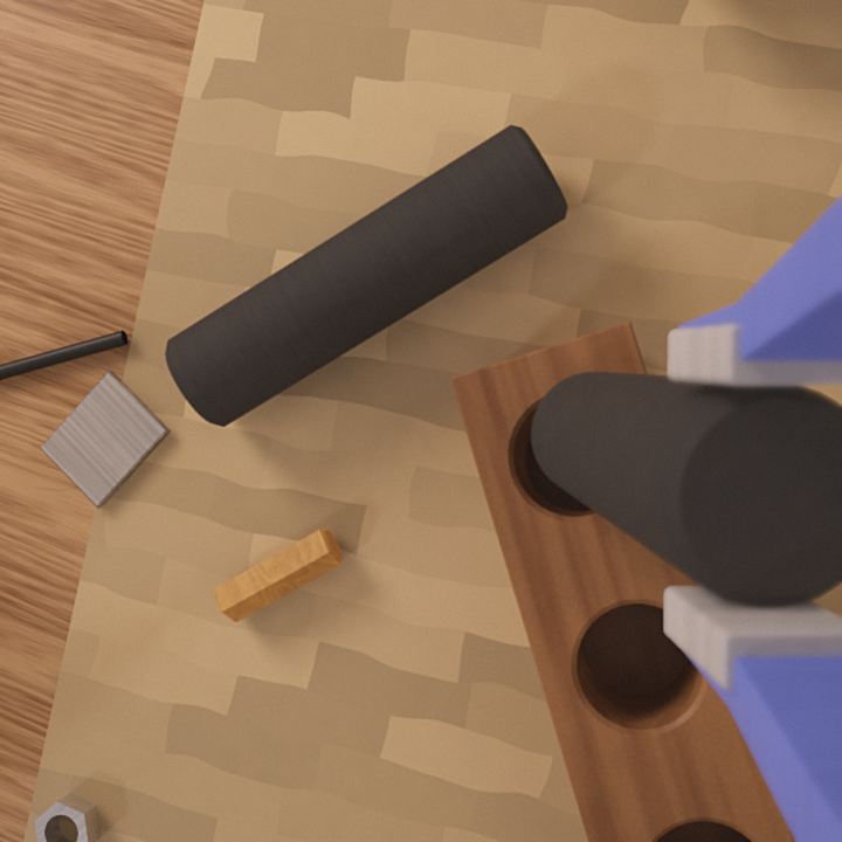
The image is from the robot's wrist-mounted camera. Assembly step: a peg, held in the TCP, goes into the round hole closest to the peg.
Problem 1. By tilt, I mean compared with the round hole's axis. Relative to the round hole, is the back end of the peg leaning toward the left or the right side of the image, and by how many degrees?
Toward the right side, 12.2 degrees

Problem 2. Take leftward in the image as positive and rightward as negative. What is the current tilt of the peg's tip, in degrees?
12.2°

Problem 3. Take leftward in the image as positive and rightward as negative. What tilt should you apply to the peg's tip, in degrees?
-12.2°

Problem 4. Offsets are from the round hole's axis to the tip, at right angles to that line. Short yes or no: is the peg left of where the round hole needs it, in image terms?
No

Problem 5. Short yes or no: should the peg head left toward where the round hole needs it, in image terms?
Yes

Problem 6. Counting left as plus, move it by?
4.3 mm

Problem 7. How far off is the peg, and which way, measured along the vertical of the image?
5.1 mm toward the top

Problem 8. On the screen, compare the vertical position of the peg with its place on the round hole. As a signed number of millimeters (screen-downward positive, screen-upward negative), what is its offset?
-5.1 mm

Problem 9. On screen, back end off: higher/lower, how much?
Lower, 6.4°
